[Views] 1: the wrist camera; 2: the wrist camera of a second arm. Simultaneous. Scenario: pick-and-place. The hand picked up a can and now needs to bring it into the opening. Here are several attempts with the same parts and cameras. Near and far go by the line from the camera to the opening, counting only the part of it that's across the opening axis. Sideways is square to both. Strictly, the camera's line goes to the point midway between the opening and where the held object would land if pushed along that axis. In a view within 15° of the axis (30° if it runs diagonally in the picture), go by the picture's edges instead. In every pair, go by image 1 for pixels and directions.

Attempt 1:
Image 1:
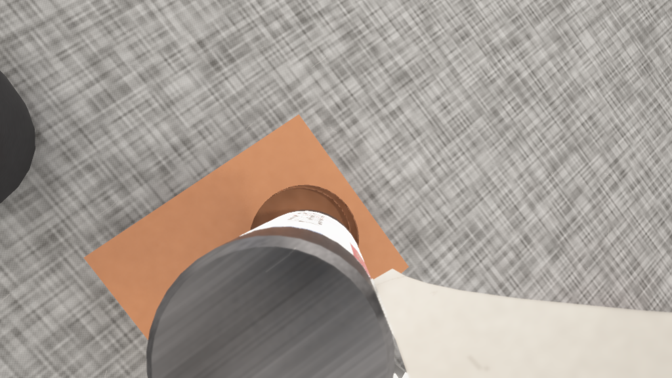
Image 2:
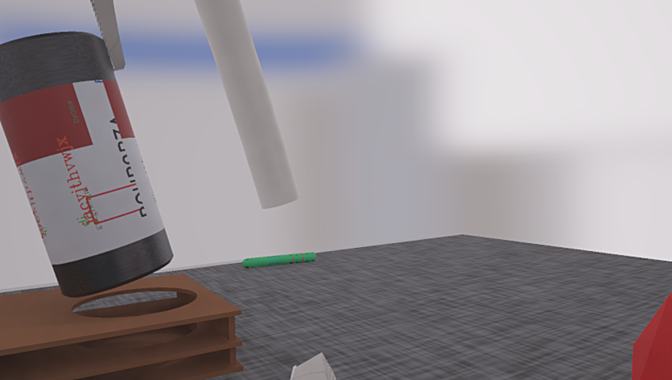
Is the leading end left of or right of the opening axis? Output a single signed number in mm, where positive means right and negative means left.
-1.9
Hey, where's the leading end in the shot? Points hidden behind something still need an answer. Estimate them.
[306, 262]
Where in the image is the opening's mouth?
[305, 240]
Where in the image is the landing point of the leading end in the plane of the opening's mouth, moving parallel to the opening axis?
[302, 260]

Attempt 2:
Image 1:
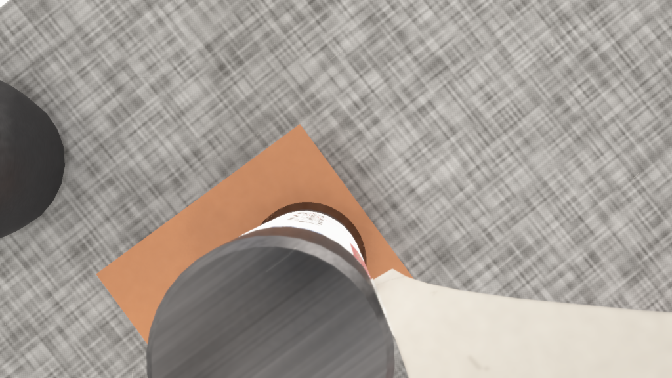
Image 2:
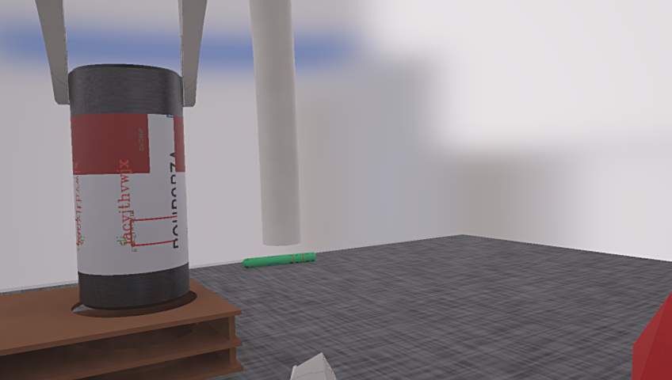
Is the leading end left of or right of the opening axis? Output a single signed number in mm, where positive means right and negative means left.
0.0
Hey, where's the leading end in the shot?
[306, 262]
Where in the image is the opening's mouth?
[307, 261]
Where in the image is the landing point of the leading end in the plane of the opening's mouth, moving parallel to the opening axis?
[307, 261]

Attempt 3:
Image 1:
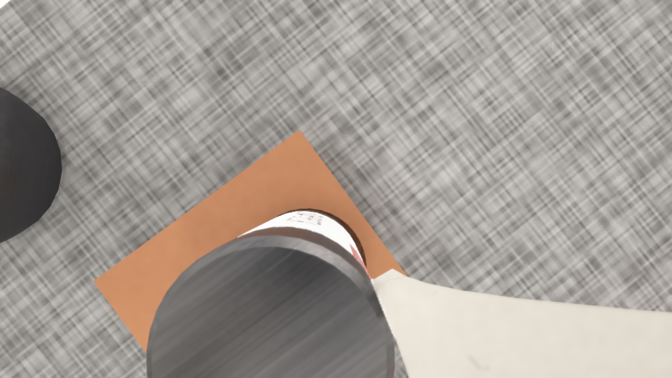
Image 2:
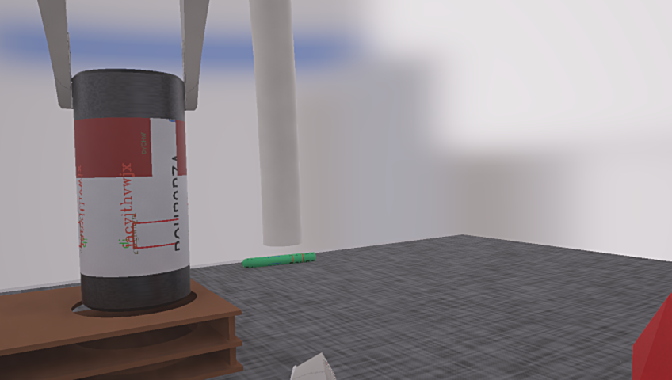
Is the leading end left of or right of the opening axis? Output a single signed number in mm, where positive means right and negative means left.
-0.7
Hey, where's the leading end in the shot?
[305, 262]
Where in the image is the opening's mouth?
[306, 268]
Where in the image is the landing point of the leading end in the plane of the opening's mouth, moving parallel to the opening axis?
[305, 262]

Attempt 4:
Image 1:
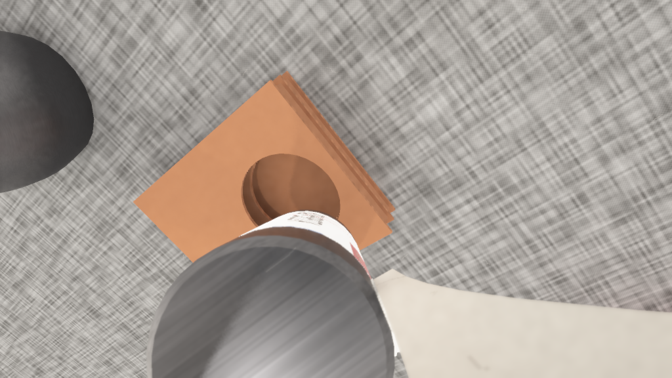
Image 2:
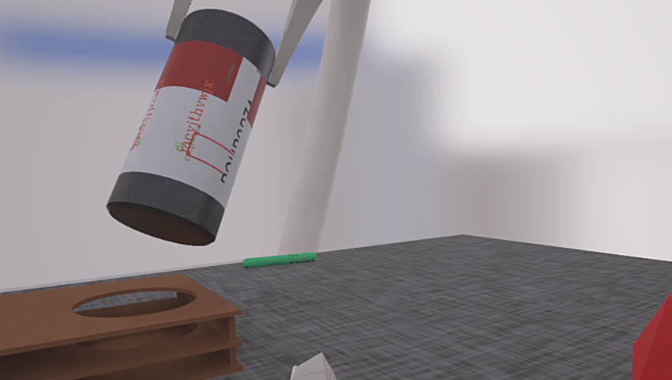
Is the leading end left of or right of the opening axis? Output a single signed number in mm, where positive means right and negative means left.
22.9
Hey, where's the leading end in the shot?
[306, 262]
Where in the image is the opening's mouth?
[289, 202]
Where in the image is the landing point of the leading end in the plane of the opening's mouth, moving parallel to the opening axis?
[324, 222]

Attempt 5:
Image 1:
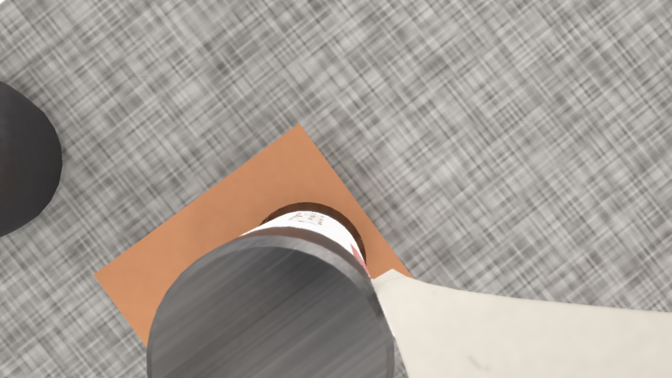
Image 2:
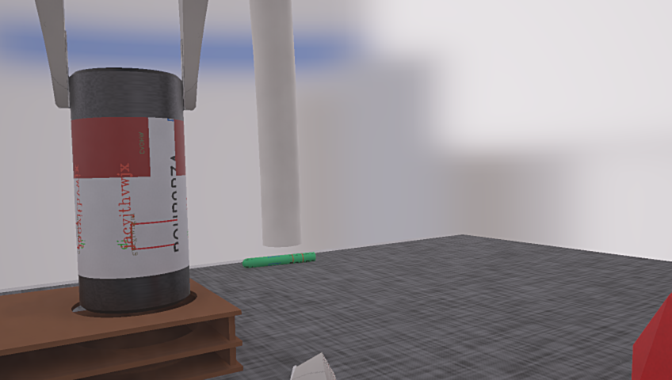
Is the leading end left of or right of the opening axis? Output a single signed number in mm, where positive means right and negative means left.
0.2
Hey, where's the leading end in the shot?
[306, 262]
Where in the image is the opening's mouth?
[306, 262]
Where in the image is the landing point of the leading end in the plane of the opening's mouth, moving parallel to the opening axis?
[306, 262]

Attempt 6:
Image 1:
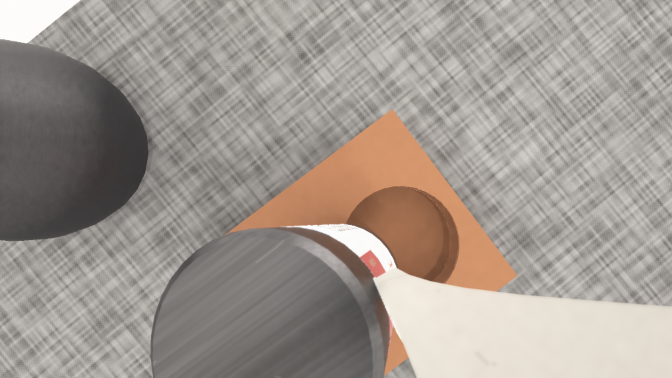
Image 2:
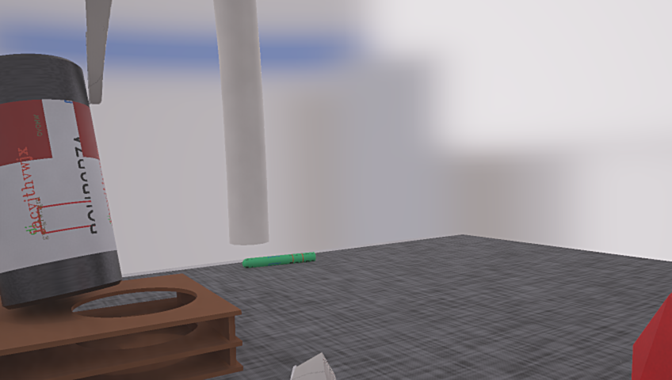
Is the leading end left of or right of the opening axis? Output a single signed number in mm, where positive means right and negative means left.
-27.6
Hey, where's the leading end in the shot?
[345, 277]
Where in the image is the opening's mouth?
[400, 244]
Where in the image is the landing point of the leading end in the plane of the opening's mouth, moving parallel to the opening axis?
[345, 274]
